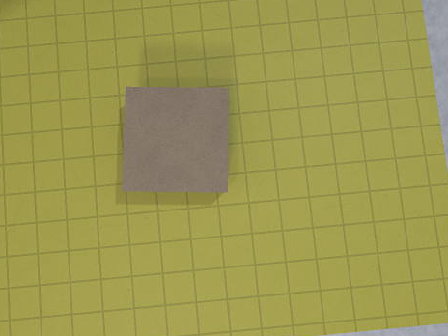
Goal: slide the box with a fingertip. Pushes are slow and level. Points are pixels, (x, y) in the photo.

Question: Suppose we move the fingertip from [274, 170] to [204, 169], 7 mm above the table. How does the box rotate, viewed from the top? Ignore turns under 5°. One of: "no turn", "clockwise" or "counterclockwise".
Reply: clockwise
